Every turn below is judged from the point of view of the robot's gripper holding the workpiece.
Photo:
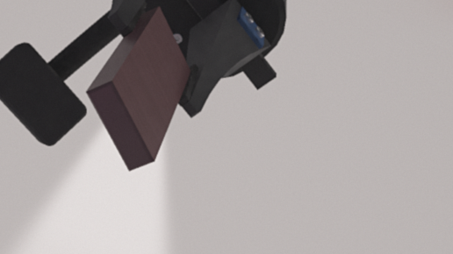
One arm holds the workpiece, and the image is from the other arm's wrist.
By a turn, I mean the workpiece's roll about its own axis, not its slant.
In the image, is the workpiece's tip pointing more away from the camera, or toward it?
toward
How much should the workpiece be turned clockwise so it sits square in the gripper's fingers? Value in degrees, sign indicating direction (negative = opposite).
13.0
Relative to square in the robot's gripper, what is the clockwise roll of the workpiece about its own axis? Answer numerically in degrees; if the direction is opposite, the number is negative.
-13.0
